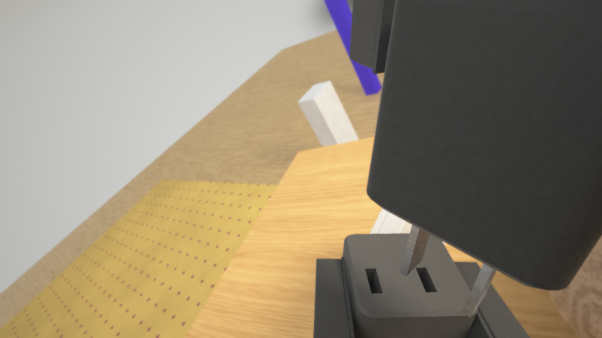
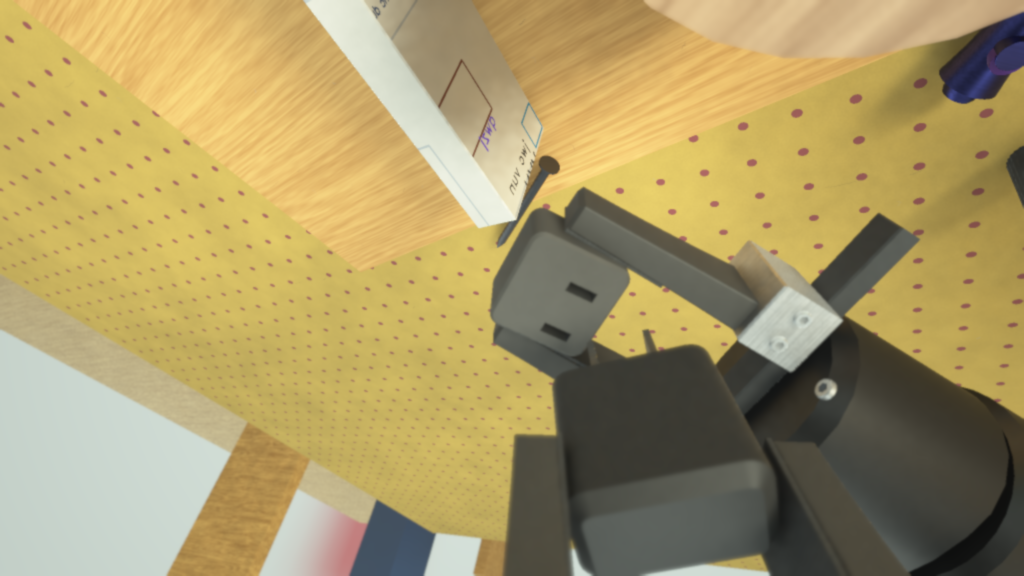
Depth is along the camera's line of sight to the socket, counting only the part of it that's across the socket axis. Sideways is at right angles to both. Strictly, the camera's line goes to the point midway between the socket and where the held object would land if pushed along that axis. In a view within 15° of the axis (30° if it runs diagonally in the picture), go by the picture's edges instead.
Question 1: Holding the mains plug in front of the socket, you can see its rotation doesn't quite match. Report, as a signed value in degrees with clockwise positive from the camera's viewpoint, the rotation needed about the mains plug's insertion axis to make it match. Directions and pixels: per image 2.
-47.7 degrees
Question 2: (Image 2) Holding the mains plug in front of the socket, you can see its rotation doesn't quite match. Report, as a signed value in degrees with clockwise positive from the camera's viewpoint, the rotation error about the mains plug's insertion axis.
+47.7 degrees
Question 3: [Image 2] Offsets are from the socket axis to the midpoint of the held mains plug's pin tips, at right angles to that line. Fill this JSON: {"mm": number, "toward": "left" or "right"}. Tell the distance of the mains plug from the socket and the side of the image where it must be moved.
{"mm": 10.2, "toward": "left"}
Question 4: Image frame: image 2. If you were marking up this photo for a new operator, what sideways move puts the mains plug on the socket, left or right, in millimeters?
Left, 10.2 mm
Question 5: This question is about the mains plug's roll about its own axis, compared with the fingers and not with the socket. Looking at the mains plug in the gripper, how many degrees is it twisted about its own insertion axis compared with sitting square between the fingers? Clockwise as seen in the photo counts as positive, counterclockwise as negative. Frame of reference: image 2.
-16.7°
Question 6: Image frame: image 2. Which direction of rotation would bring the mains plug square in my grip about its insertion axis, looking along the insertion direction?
Clockwise
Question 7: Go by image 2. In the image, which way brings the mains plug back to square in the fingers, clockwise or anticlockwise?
clockwise
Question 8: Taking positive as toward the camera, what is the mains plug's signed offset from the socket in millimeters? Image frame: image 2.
-4.9 mm
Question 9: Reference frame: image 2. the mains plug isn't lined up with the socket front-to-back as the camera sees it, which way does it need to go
forward, toward the camera
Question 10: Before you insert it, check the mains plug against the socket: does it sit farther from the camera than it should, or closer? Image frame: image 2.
Farther
